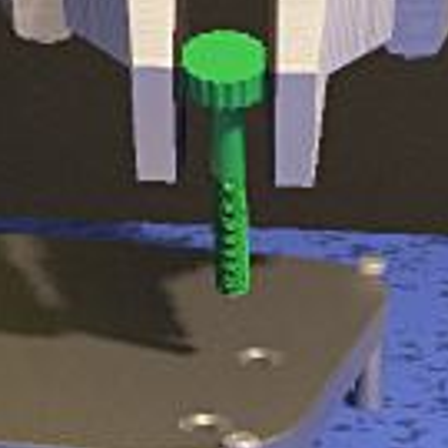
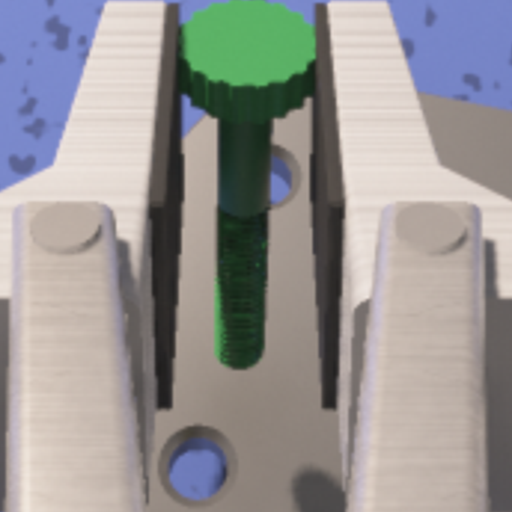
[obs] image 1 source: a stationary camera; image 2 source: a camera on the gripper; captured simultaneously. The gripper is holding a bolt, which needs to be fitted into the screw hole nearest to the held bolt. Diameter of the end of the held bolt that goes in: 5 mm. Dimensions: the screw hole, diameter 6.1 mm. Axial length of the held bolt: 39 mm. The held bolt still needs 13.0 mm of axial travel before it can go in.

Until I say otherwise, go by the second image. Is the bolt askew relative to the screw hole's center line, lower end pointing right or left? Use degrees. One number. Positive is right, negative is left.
-1

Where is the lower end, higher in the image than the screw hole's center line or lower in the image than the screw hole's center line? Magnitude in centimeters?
0.79 cm higher

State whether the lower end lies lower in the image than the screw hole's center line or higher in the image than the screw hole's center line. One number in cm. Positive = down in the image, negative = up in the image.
-0.79

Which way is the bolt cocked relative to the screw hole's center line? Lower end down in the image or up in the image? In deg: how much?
24° down

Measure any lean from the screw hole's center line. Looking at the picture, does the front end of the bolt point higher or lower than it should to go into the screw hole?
lower

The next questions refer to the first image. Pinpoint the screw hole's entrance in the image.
(261, 357)

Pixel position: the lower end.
(232, 285)

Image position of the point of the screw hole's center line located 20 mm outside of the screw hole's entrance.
(260, 225)

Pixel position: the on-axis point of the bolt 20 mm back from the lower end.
(228, 172)

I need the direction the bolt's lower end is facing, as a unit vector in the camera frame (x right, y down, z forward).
[-0.07, 0.63, 0.77]

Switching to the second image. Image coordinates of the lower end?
(239, 351)

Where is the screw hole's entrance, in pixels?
(197, 465)

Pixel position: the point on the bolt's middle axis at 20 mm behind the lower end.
(243, 202)

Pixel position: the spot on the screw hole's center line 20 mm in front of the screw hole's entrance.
(194, 415)

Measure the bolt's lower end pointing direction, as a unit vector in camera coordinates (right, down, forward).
[-0.02, 0.83, 0.55]

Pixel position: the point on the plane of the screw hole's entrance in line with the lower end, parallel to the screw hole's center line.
(238, 387)

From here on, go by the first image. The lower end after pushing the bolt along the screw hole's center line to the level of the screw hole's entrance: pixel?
(233, 372)

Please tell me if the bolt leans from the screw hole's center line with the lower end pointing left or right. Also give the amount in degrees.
1° right
